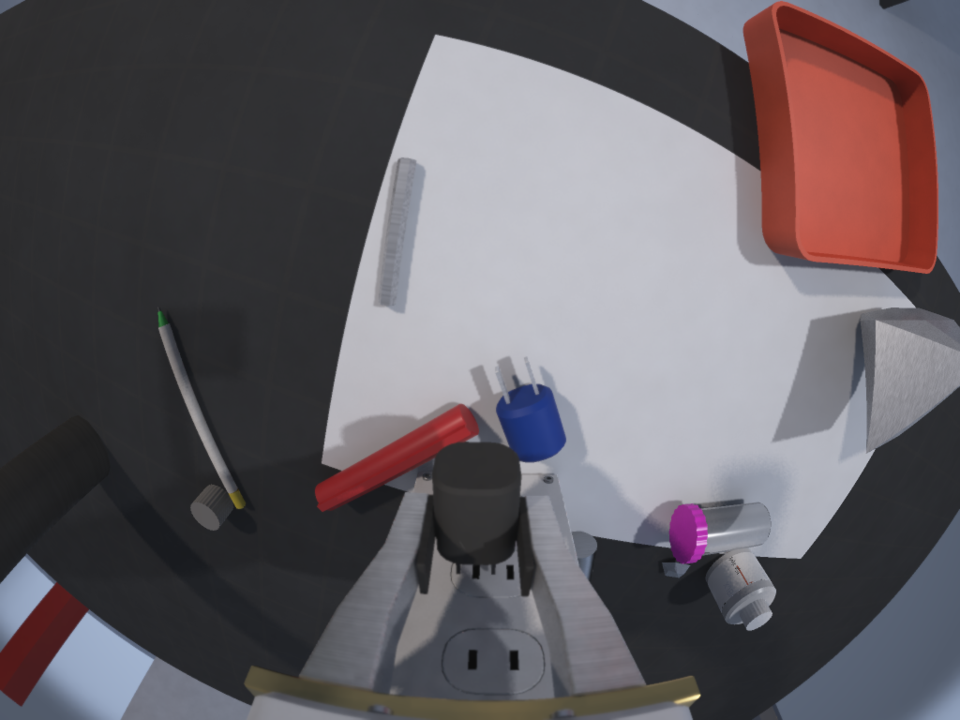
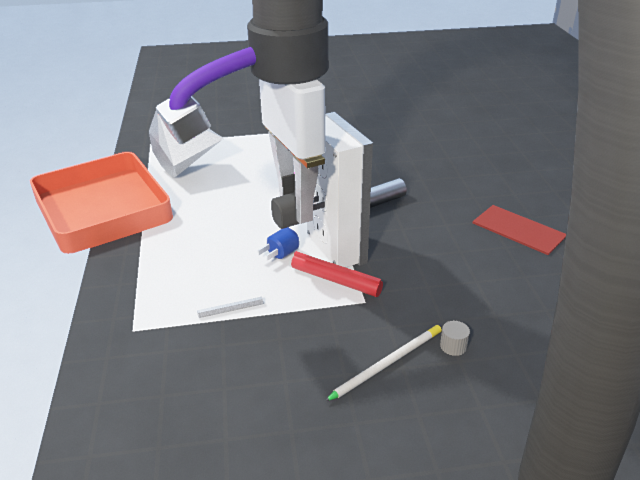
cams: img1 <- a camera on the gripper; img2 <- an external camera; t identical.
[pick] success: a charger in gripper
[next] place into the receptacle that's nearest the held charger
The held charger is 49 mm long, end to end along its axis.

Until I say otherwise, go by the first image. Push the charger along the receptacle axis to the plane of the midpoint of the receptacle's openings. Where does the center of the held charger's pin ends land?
[475, 571]
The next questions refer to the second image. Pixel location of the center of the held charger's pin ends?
[321, 201]
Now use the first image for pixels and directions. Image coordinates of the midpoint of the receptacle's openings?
[493, 571]
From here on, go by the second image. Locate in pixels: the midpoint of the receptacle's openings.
[320, 197]
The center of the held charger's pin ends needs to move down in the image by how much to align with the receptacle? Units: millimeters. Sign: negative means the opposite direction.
-3.9
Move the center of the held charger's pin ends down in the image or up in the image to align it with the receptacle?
Up
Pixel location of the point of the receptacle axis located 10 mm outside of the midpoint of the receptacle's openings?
[310, 200]
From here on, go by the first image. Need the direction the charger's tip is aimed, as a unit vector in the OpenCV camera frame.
[-0.01, 0.94, 0.34]
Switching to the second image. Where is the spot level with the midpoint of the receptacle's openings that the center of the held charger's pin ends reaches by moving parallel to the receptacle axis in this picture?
[323, 200]
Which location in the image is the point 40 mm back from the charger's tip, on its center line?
[284, 211]
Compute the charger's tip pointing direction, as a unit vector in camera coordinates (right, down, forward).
[0.89, -0.27, 0.36]
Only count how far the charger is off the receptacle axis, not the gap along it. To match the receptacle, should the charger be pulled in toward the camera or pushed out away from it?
Pushed out
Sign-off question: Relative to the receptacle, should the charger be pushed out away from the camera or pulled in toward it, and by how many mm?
Out away from the camera, 5.2 mm
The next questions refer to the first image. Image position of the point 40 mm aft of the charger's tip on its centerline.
[476, 486]
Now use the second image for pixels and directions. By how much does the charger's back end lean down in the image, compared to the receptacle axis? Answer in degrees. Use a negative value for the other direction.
0
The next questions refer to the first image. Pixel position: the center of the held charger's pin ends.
[475, 569]
